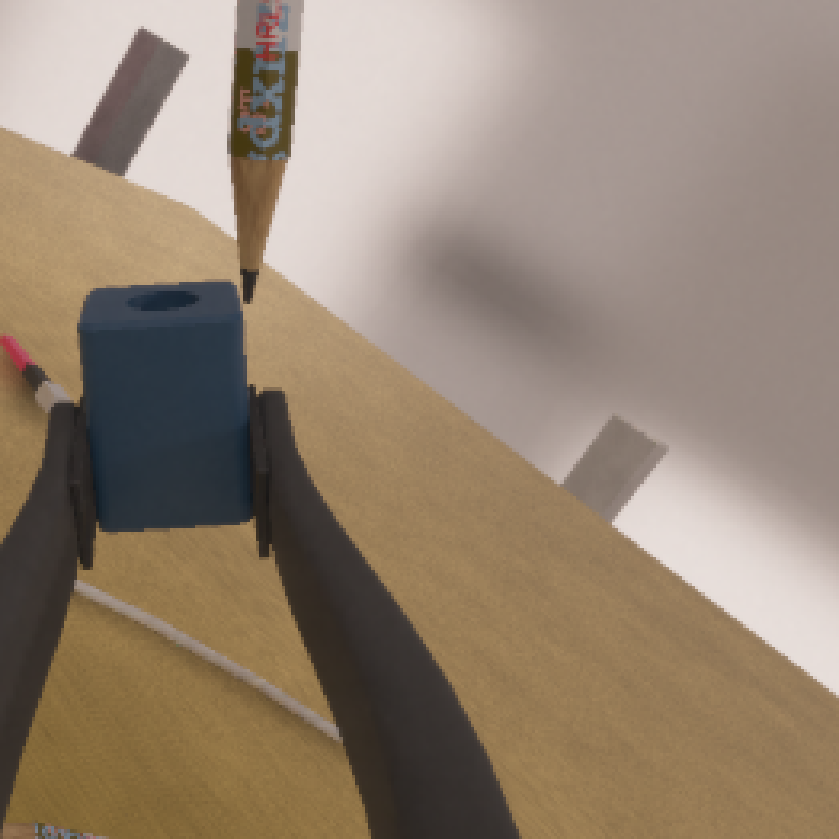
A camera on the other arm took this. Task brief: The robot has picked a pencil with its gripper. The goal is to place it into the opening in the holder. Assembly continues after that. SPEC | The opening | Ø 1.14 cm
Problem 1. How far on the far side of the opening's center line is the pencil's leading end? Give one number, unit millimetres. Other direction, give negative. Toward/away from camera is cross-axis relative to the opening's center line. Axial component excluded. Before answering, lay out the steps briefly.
Leading end at (247, 303), opening at (163, 300)
Gap along the axis ≈ 0.2 mm
Pushed straight in, it lands at (247, 304)
Its miss has a component of 9.3 px nearer to the camera
Scale that way ≈ 1.71 px/mm
Offset = 9.3 / 1.71 = 5.4 mm
So: -5.4

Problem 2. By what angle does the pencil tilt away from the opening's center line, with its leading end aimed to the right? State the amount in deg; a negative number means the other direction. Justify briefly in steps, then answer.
Leading end at (247, 303)
30 mm back along its center line: (262, 95)
If it were straight, that would be at (238, 94)
The difference has a component of 24.3 px to the right
At about 7.21 px/mm, that's 24.3 / 7.21 = 3.4 mm
Its tail end leans asin(3.4 / 30) = 7° that way, so its leading end points to the left
So: -7

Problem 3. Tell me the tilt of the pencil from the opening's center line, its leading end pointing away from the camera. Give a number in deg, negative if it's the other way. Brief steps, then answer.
If it were straight, the pencil would be seen about 75° from end-on
It's seen about 73° from end-on
Its tail end leans 75 - 73 = 2° nearer to the camera, so its leading end points further from the camera
So: 2

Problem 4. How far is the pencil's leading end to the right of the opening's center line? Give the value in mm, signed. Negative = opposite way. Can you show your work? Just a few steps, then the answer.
Leading end at (247, 303), opening at (163, 300)
Gap along the axis ≈ 0.2 mm
Pushed straight in, it lands at (247, 304)
Its miss has a component of 84.1 px to the right
Scale that way ≈ 6.59 px/mm
Offset = 84.1 / 6.59 = 12.8 mm
So: 12.8

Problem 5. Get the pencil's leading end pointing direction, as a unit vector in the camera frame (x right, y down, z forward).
[-0.05, 0.92, 0.39]
